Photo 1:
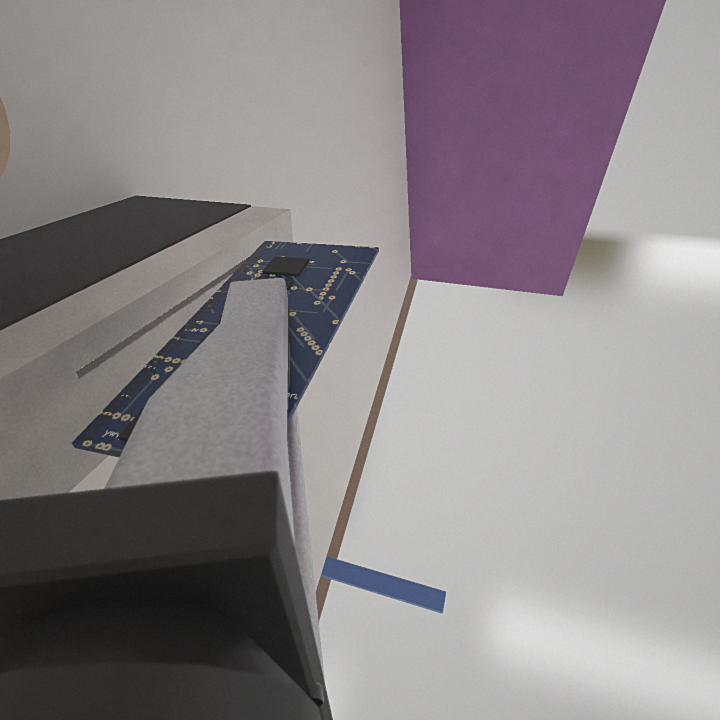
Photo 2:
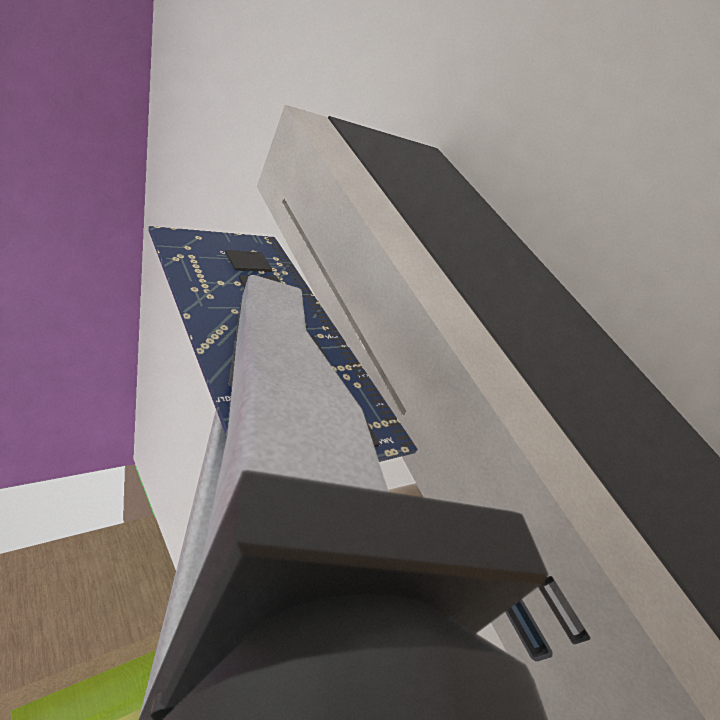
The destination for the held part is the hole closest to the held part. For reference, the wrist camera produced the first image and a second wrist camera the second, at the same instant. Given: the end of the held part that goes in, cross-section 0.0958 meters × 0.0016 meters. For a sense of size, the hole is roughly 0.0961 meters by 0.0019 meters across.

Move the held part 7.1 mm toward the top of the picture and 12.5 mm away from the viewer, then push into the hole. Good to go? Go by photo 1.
No. Swing the held part's rear end 2.4° toward the bottom of the picture, pivoting on its leading end. Twist it 8.1° clockwise, as seen from its rear end. Then make that move, and push it straight in.
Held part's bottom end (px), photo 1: (194, 317)
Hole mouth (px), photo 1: (199, 293)
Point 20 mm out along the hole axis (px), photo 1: (256, 301)
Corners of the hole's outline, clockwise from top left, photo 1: (84, 367), (266, 245), (266, 250), (87, 374)
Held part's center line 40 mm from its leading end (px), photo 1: (326, 331)
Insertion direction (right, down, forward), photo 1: [-0.95, -0.16, 0.27]
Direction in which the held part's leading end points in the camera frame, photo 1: [-0.96, -0.12, 0.27]
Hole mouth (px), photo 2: (334, 290)
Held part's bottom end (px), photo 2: (331, 323)
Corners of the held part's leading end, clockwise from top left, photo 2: (277, 240), (413, 440), (410, 445), (276, 244)
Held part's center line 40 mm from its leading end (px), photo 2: (195, 327)
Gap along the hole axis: 7.9 mm
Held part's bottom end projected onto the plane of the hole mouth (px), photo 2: (352, 323)
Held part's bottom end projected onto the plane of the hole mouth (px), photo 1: (170, 313)
